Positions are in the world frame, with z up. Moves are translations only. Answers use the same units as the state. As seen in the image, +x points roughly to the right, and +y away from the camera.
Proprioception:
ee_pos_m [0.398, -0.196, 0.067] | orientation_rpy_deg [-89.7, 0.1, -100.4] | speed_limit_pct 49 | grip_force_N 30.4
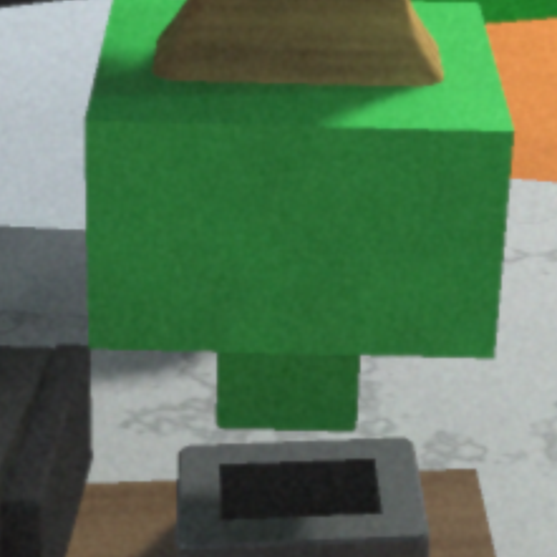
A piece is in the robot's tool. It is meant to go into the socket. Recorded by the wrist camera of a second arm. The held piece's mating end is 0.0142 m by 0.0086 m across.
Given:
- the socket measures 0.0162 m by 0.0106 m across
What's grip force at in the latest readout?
30.4 N
